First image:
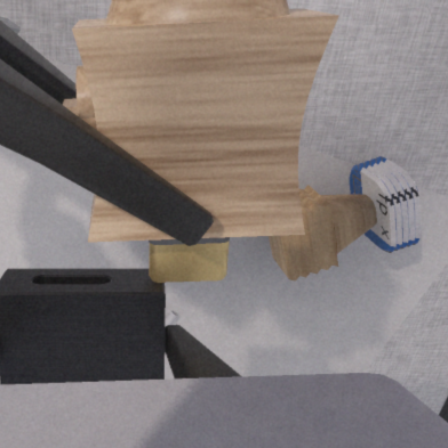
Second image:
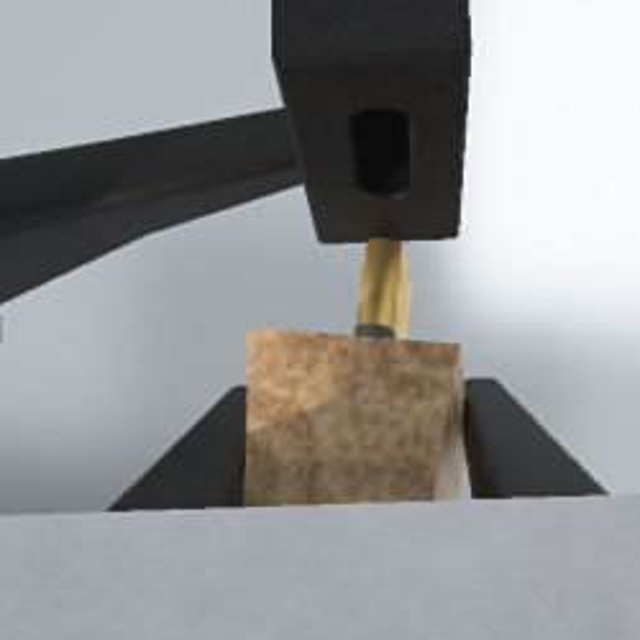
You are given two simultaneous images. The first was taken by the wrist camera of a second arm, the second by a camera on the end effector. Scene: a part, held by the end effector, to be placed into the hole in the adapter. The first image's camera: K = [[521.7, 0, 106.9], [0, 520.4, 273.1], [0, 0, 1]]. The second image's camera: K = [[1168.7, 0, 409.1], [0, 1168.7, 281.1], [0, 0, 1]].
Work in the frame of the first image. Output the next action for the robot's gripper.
Tilt the part's rear end 8° away from the camera, pivoting on its tip. Turn it 3° clockwise, as seen from its rear end. Shift the part 30.6 mm left and 1.5 mm away from the camera. Then guide it straight in.
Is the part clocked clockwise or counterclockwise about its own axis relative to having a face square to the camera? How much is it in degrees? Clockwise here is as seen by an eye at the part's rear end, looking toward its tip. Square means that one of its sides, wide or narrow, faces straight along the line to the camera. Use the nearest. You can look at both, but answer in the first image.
counterclockwise, 8°
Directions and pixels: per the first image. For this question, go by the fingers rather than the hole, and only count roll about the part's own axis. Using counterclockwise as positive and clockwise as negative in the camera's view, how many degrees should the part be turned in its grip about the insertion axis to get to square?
-4°
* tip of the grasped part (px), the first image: x=187, y=277
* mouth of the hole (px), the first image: x=71, y=279
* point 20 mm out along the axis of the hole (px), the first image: x=66, y=206
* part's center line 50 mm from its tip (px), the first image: x=194, y=74
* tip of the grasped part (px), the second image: x=389, y=265
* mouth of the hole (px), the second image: x=381, y=158
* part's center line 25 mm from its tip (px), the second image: x=367, y=461
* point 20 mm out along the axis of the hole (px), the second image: x=387, y=347
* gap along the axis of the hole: 0.7 mm
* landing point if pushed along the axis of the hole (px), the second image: x=389, y=260
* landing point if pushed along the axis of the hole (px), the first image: x=187, y=279
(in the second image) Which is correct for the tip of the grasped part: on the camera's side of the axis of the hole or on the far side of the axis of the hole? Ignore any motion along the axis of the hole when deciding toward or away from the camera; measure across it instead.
far side
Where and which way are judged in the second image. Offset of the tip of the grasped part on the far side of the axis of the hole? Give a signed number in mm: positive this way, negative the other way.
30.7
